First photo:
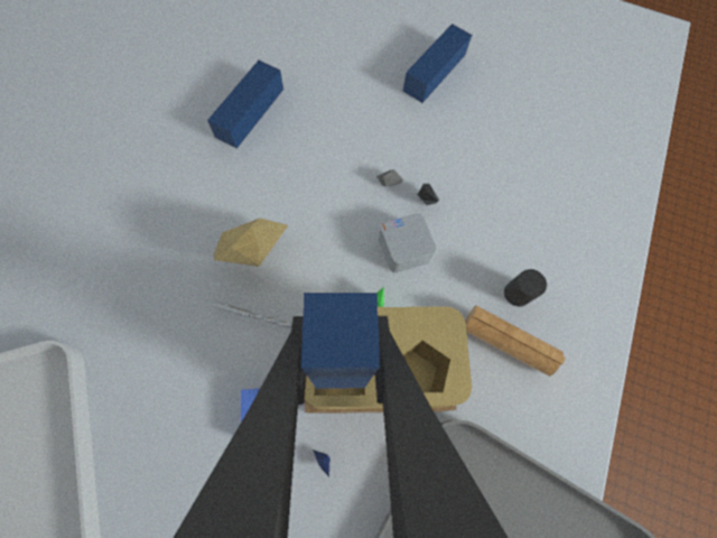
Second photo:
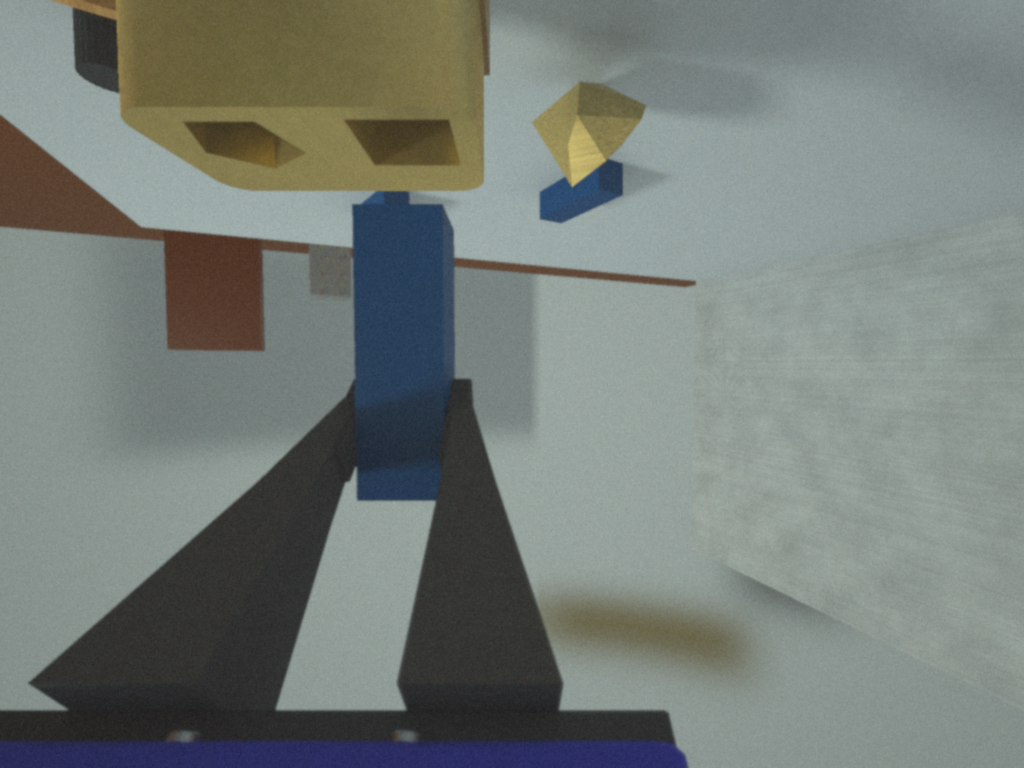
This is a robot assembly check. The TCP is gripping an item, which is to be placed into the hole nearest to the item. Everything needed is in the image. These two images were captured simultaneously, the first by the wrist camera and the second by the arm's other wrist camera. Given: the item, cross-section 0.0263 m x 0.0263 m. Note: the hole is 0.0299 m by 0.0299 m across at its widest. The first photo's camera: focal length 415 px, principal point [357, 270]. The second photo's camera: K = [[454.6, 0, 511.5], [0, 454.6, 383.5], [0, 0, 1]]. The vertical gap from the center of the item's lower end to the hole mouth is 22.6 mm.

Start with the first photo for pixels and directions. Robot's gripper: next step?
It's lined up and straight, so push it straight in.
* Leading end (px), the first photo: [340, 363]
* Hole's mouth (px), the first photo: [339, 369]
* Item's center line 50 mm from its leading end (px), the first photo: [340, 347]
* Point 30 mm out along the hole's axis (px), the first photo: [339, 362]
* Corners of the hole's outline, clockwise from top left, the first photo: [314, 344], [364, 344], [365, 395], [313, 395]
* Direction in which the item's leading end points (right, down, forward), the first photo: [-0.04, 0.34, 0.94]
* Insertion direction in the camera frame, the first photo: [-0.04, 0.34, 0.94]
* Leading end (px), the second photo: [407, 218]
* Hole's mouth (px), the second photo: [408, 145]
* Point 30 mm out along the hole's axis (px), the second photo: [409, 241]
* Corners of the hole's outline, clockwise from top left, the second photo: [343, 119], [449, 119], [461, 165], [375, 165]
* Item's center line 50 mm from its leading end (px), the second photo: [409, 374]
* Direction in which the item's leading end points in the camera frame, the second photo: [0.00, -1.00, -0.05]
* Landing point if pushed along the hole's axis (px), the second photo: [407, 146]
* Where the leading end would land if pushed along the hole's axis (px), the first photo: [340, 368]
